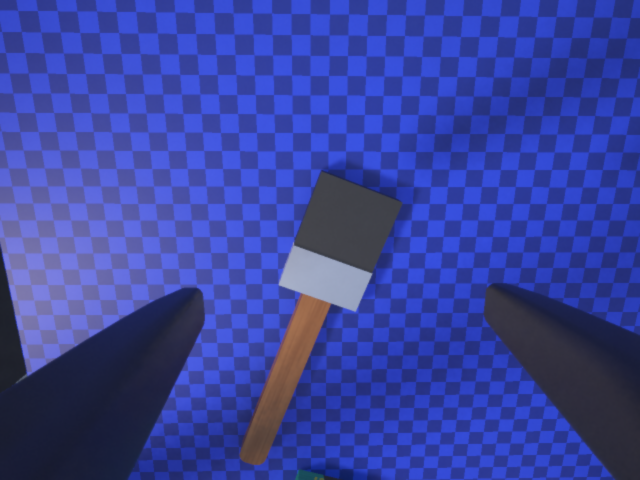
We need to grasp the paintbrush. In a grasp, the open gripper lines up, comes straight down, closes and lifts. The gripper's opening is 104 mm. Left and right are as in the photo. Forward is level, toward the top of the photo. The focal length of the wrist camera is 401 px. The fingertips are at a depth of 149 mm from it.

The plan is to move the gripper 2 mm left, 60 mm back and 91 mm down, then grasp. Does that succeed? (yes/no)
yes

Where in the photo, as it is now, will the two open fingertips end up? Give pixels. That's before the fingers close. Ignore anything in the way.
(245, 333) and (411, 330)

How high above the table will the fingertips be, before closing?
7 mm

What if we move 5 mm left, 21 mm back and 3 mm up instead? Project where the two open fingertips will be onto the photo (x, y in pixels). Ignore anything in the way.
(191, 361) and (468, 356)

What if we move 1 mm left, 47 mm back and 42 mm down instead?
(231, 357) and (438, 353)

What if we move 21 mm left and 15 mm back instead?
(150, 344) and (425, 339)

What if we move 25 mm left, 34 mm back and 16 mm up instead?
(128, 413) and (424, 407)

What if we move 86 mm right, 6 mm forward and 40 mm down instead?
(410, 256) and (631, 253)

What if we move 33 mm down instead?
(223, 275) and (453, 271)

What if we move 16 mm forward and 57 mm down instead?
(231, 228) and (440, 225)

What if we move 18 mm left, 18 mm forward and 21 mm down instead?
(169, 244) and (423, 241)
